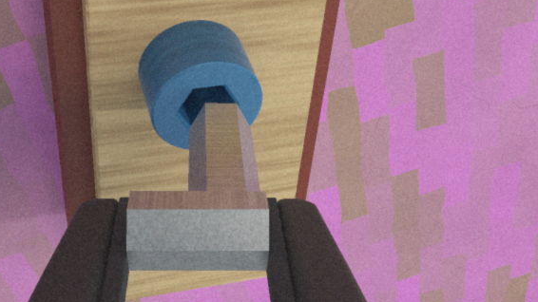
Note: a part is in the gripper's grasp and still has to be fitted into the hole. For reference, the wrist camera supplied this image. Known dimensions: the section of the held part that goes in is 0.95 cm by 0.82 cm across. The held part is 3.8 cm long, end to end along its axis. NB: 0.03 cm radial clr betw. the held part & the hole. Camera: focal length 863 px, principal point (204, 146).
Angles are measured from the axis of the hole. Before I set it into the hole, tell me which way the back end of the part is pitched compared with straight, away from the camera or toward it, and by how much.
Toward the camera by 23°
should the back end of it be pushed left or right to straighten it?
right
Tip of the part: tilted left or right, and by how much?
Right by 6°
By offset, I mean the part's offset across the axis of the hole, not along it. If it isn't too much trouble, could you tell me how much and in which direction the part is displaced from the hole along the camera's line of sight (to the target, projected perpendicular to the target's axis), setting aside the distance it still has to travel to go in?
7.4 mm toward the camera
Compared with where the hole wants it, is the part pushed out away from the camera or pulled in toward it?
Pulled in
